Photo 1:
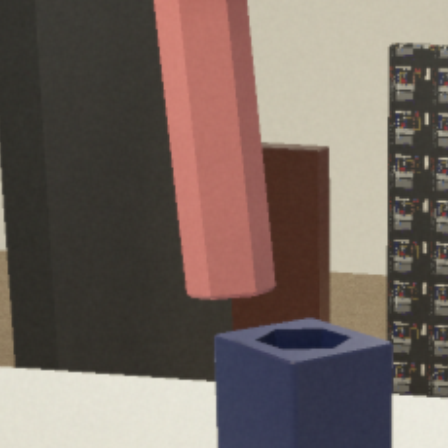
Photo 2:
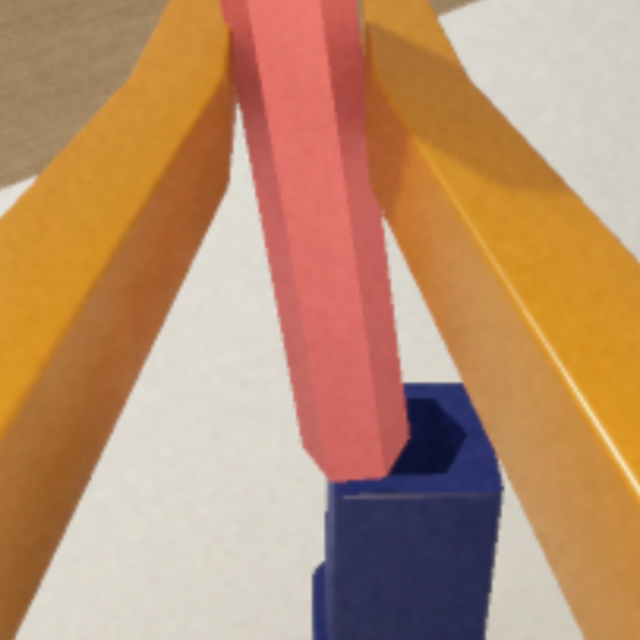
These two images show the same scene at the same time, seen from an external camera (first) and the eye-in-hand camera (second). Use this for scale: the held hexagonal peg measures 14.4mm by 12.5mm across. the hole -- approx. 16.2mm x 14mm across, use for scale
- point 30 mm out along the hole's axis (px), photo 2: (422, 273)
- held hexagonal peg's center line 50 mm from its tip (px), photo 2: (309, 141)
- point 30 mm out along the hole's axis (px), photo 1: (301, 160)
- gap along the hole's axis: 7.1 mm
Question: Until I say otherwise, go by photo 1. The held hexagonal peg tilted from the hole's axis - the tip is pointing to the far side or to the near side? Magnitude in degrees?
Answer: near side, 6°
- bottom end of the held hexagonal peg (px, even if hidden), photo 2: (356, 445)
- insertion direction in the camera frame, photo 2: [0.00, 0.88, 0.48]
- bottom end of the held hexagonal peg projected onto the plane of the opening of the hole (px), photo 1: (233, 335)
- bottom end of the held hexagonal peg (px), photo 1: (232, 294)
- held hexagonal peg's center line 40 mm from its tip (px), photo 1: (206, 48)
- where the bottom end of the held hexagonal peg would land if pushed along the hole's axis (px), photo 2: (354, 481)
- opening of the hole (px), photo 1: (303, 338)
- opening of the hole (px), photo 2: (411, 435)
